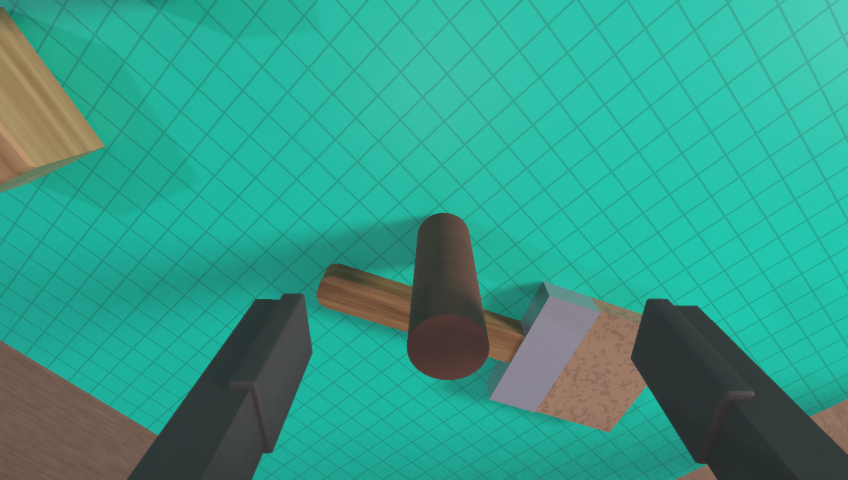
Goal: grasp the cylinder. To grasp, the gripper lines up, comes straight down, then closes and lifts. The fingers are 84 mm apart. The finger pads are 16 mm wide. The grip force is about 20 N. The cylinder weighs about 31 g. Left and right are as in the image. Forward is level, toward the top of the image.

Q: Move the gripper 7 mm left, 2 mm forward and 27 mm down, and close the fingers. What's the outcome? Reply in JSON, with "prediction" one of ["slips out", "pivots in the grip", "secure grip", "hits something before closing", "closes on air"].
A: {"prediction": "slips out"}

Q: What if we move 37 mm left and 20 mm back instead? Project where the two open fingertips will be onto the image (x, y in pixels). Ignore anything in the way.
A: (185, 379) and (484, 385)

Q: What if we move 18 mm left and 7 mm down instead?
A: (251, 308) and (559, 313)

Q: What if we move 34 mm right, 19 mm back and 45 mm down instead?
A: (437, 293) and (664, 296)

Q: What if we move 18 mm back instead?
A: (317, 377) and (622, 383)

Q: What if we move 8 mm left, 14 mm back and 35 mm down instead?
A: (319, 294) and (560, 297)

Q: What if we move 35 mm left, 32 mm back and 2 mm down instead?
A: (207, 403) and (488, 409)
